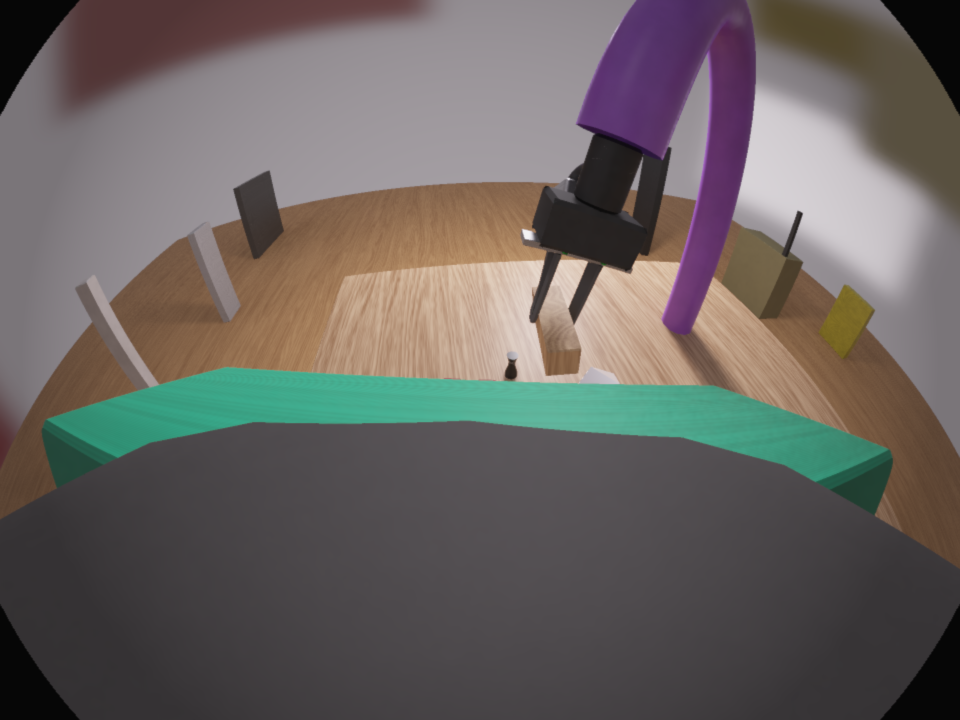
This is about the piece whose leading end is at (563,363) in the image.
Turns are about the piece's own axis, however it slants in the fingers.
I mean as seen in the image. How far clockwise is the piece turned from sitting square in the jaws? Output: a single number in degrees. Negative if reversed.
-18
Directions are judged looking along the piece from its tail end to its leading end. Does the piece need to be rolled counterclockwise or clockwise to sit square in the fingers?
counterclockwise
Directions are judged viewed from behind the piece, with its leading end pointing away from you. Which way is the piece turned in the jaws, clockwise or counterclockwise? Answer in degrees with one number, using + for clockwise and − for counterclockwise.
18
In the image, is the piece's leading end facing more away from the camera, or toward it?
toward
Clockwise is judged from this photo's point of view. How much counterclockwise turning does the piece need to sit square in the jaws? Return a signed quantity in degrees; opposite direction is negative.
-18
